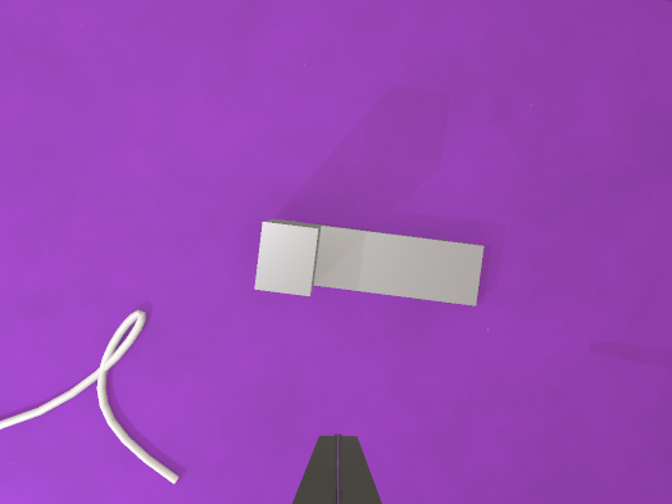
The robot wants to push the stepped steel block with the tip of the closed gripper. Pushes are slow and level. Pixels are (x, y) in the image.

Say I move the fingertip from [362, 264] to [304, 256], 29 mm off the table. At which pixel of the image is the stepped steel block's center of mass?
[332, 258]

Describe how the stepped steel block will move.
It slides along with almost no turn.
